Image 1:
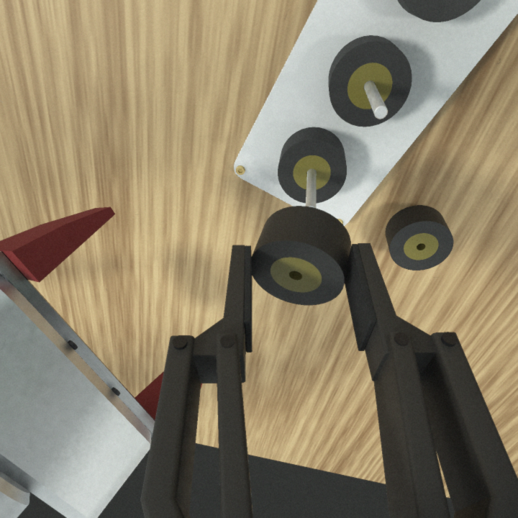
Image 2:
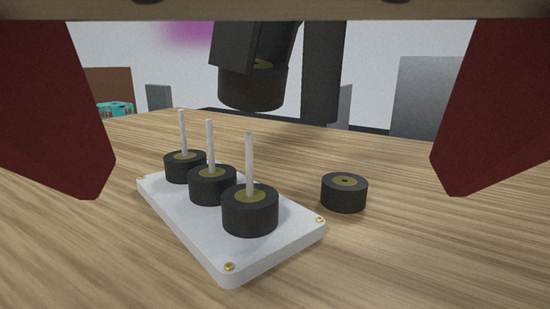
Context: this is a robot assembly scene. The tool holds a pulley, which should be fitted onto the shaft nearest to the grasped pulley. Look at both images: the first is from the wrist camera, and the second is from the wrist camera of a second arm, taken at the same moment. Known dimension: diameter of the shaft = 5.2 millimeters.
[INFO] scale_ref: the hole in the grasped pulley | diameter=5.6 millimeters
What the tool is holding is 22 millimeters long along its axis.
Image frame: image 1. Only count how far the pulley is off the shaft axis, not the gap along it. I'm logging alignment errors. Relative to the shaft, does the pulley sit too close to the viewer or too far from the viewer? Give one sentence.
It sits too far from the viewer.
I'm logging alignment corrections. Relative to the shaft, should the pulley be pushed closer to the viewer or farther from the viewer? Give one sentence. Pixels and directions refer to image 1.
It should be pushed closer to the viewer.
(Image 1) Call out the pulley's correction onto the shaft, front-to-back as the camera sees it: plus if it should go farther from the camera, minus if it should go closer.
-2.7 mm
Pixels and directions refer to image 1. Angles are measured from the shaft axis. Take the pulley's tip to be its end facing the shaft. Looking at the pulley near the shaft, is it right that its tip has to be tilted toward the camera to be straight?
No
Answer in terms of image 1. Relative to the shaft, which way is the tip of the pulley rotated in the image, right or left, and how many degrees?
Right, 10 degrees
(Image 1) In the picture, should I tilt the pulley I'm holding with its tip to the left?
Yes
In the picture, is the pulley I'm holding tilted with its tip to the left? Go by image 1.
No
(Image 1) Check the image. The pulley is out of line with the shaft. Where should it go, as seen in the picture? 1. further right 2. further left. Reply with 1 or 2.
1
